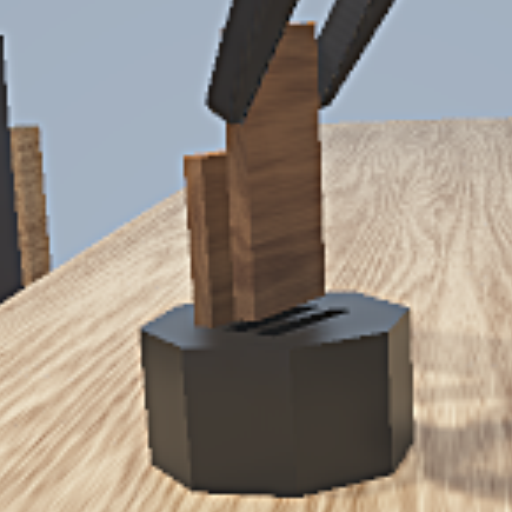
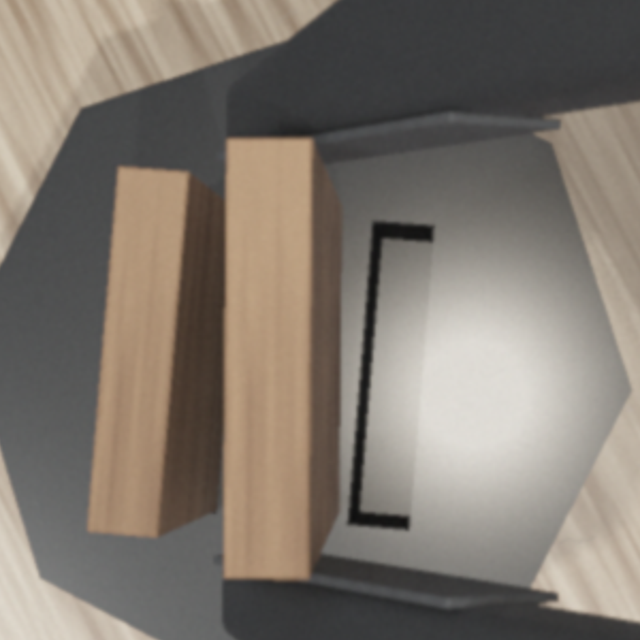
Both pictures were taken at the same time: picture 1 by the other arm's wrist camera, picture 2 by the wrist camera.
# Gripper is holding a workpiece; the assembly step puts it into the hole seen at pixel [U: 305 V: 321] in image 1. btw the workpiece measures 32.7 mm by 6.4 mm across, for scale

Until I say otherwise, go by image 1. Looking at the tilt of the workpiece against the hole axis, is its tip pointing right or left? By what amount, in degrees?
1 degree left
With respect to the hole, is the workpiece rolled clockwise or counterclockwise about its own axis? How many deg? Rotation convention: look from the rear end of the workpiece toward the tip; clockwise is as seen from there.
4 degrees counterclockwise
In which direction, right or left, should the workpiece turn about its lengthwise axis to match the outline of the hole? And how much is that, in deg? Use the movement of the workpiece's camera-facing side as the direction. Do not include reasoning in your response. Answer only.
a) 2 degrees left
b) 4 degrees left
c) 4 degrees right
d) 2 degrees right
b
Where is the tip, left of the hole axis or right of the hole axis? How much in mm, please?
5.9 mm left
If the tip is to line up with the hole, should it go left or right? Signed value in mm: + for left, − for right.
-5.9
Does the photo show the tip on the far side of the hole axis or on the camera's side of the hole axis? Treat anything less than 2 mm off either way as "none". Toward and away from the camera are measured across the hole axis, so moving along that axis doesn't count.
Far side
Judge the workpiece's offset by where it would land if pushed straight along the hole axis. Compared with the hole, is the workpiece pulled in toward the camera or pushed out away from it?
Pushed out
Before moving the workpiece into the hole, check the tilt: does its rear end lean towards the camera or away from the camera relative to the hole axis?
Towards
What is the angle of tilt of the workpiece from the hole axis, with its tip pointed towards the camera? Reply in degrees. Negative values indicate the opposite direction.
-2
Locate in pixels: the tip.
(281, 307)
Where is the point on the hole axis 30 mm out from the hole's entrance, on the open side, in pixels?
(298, 207)
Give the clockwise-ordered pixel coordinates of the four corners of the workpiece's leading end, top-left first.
(235, 320), (306, 293), (325, 295), (255, 322)
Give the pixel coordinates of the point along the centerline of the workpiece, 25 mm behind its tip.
(277, 214)
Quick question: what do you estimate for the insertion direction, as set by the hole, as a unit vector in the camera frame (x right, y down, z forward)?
[0.05, 0.96, 0.27]
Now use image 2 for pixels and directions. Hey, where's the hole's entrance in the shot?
(390, 375)
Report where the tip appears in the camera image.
(311, 358)
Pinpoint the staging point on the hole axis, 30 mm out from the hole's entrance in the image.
(379, 372)
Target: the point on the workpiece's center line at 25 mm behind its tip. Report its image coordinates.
(300, 358)
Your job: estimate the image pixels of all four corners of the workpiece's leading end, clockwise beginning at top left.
(283, 206), (342, 206), (340, 511), (280, 510)
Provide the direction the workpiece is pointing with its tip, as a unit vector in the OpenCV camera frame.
[0.04, 0.02, 1.00]
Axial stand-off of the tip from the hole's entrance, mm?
2.8 mm
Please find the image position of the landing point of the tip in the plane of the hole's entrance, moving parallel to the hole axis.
(313, 358)
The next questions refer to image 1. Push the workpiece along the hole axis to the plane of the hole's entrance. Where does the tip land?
(282, 317)
